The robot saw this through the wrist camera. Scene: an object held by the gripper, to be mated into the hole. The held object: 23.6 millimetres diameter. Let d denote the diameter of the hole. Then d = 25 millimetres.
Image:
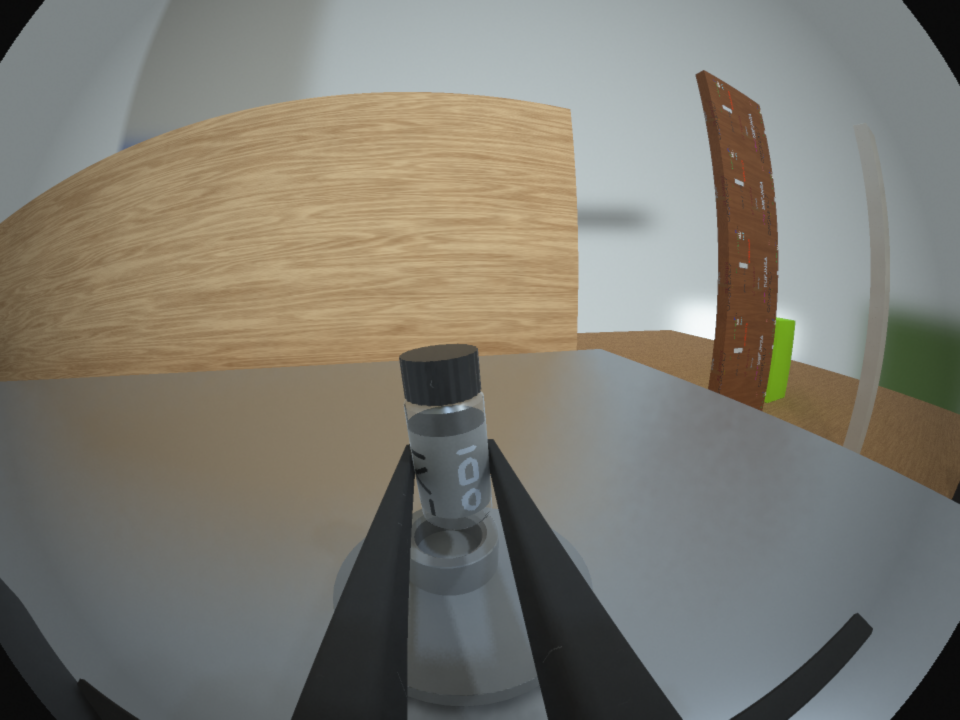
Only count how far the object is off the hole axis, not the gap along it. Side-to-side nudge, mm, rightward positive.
-3.9 mm
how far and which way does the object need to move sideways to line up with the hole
3.9 mm left
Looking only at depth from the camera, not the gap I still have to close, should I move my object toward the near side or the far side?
Toward the far side.
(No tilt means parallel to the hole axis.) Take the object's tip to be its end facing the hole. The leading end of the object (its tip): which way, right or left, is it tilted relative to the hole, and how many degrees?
Right, 4°
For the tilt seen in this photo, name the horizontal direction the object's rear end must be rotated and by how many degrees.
Right, 4°
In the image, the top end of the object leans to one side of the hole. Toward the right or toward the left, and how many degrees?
Toward the left, 4°
